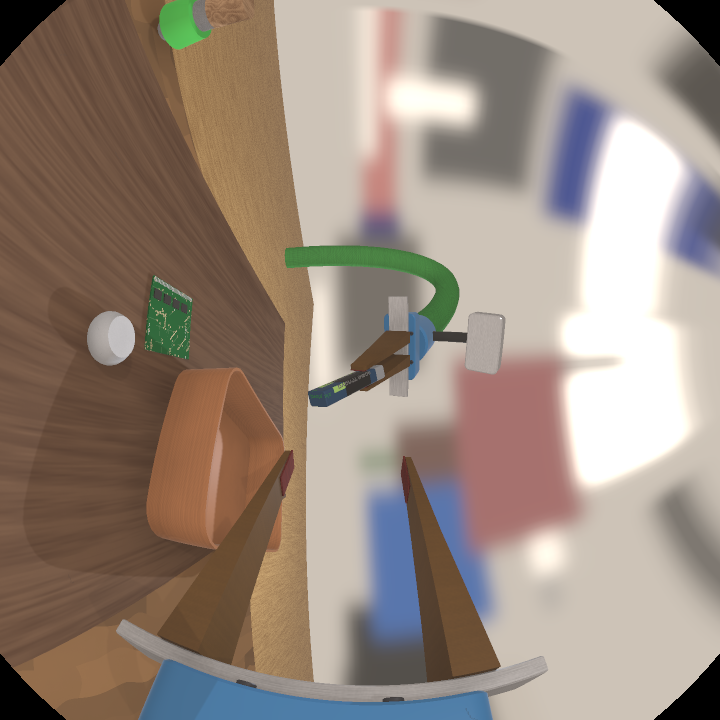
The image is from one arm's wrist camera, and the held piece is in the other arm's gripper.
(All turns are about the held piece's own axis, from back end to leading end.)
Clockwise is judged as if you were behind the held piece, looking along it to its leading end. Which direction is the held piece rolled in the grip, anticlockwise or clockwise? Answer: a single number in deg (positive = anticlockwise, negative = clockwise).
-12
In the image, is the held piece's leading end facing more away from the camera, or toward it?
toward
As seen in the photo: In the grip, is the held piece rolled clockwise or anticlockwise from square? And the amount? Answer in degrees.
12 degrees anticlockwise
